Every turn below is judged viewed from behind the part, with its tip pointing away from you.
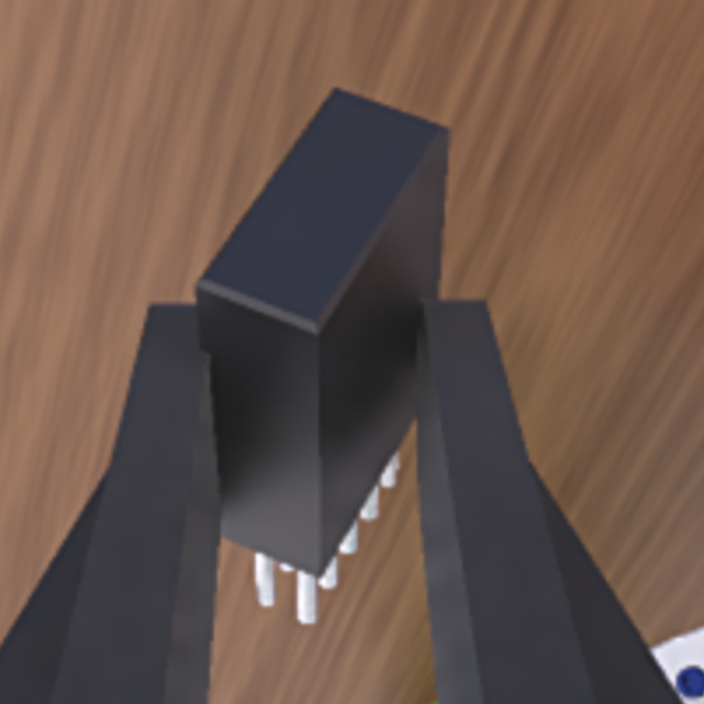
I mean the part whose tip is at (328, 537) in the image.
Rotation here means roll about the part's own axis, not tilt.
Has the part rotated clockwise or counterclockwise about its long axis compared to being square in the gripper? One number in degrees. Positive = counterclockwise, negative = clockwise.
-27
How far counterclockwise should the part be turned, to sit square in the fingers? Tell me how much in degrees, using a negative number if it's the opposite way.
27
